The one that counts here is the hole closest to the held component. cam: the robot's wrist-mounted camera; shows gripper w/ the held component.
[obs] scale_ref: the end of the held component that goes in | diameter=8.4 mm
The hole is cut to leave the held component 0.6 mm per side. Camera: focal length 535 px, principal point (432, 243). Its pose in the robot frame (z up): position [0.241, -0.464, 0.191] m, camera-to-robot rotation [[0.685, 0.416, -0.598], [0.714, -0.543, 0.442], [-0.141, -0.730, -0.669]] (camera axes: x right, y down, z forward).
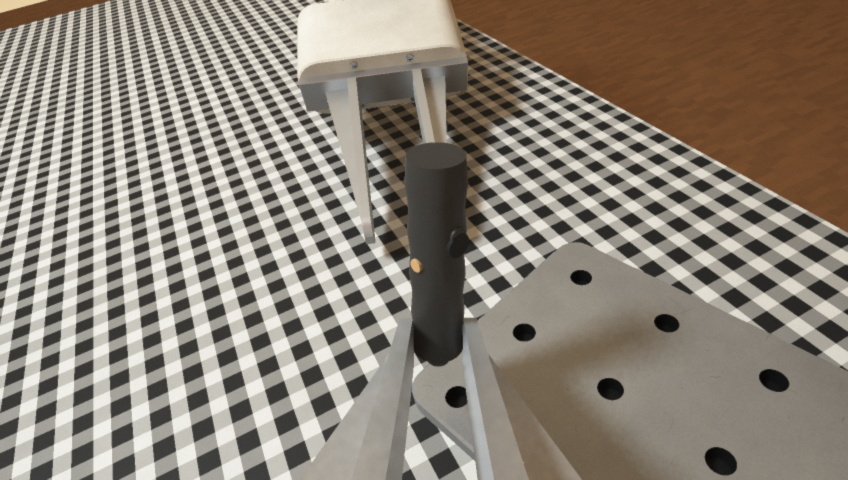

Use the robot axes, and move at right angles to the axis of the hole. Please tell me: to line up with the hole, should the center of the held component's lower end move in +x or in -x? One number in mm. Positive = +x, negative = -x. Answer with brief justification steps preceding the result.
Move right ≈ 3.9 mm, along [0.57, 0.82, 0.00]
Move away from the camera ≈ 0.0 mm, along [-0.82, 0.57, 0.00]
x: 3.9 × 0.57 + 0.0 × -0.82 = 2.2 mm
Answer: +2.2
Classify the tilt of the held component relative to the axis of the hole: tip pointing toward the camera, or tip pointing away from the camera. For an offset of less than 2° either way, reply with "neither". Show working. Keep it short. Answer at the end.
Tip at (438, 358)
50 mm back along its center line: (437, 241)
If it were straight, that would be at (415, 256)
The difference has a component of 12.1 px away from the camera
At about 2.3 px/mm, that's 12.1 / 2.3 = 5.3 mm
Its back end leans asin(5.3 / 50) = 6° that way, so its tip points toward the camera
Answer: Toward
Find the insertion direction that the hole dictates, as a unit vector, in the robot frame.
[0.00, 0.00, -1.00]
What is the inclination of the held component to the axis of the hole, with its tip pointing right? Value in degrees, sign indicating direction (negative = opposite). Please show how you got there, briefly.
Tip at (438, 358)
50 mm back along its center line: (437, 241)
If it were straight, that would be at (415, 256)
The difference has a component of 24.7 px right
At about 3.41 px/mm, that's 24.7 / 3.41 = 7.2 mm
Its back end leans asin(7.2 / 50) = 8° that way, so its tip points left
Answer: -8
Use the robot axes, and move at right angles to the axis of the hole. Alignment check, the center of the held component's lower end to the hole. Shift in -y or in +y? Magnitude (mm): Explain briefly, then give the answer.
Move right ≈ 3.9 mm, along [0.57, 0.82, 0.00]
Move away from the camera ≈ 0.0 mm, along [-0.82, 0.57, 0.00]
y: 3.9 × 0.82 + 0.0 × 0.57 = 3.2 mm
Answer: +y, 3.2 mm
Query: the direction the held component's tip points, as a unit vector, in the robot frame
[0.00, -0.18, -0.98]
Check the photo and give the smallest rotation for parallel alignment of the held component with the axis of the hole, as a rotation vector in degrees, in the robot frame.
[10, 0, 0]
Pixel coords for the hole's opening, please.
(457, 396)
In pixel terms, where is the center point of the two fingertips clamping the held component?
(438, 336)
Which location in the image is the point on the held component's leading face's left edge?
(427, 359)
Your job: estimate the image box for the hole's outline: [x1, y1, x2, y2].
[445, 385, 469, 408]
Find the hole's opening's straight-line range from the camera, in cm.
21.5 cm
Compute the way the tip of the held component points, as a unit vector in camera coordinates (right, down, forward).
[0.01, 0.82, 0.58]
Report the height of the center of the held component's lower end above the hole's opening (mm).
26.9 mm
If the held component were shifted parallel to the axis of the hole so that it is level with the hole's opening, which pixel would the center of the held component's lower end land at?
(447, 398)
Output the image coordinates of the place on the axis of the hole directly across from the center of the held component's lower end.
(449, 355)
